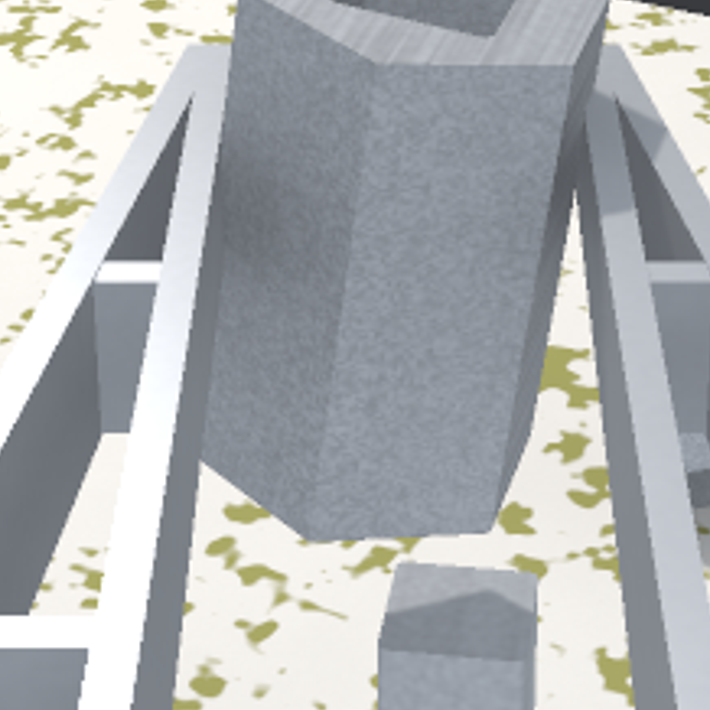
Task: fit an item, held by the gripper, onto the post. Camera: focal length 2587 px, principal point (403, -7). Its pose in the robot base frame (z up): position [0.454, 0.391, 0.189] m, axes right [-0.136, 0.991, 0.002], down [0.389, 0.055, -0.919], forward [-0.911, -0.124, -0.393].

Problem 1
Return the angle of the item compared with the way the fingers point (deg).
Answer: 89.9°
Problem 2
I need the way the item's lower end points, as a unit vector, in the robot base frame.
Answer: [0.00, -0.13, -0.99]
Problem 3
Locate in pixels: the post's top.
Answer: (459, 610)
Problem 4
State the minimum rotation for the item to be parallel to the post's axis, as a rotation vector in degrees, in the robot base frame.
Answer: [8, 0, 0]
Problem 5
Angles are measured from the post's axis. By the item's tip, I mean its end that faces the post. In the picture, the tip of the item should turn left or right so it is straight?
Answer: right
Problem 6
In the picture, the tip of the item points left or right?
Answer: left
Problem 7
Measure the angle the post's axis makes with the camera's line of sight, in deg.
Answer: 53.4°
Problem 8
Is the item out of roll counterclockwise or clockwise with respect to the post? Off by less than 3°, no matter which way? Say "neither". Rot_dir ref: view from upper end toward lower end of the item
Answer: Clockwise
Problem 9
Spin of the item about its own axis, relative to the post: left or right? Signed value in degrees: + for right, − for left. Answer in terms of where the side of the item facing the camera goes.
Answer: -7.1
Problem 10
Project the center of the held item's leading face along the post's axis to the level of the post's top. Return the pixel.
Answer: (361, 603)
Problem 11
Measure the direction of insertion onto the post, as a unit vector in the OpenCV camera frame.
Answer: [0.00, 0.92, 0.39]
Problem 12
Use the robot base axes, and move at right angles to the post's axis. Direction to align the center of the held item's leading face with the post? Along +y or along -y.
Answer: +y
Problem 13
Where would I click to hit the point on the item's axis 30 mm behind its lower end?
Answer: (424, 18)
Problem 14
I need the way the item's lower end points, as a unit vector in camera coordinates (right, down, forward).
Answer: [-0.13, 0.90, 0.41]
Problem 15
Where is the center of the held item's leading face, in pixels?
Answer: (360, 445)
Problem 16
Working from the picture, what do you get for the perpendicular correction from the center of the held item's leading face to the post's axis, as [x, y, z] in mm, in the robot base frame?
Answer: [-0.1, 6.4, 0.0]
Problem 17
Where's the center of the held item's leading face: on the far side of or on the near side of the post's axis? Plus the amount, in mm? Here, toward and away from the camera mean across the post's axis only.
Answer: Far side, 0.7 mm
